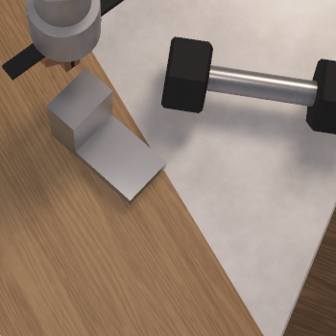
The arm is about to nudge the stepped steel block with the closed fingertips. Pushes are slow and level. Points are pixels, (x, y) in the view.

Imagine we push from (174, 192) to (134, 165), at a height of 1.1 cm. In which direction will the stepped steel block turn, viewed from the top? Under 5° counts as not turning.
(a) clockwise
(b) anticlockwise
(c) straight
c
